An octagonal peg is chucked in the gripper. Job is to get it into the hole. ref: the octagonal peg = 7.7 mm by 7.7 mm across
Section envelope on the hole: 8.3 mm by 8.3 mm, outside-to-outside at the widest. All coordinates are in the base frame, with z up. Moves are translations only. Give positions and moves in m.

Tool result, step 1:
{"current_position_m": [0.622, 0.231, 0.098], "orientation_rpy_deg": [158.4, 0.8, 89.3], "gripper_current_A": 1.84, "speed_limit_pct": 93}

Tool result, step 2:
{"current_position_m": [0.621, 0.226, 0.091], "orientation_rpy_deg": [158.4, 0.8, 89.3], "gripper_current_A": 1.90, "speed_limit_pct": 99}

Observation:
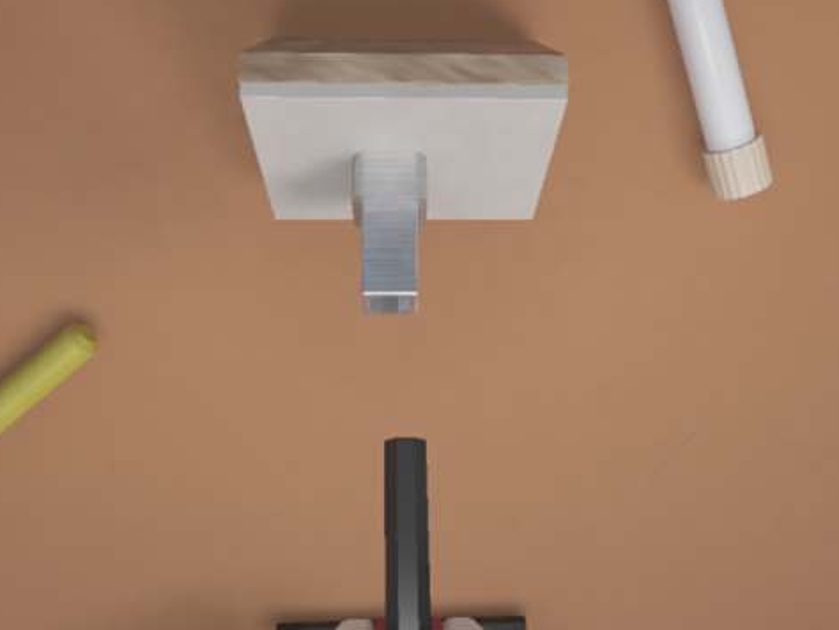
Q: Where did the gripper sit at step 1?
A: [0.622, 0.231, 0.098]
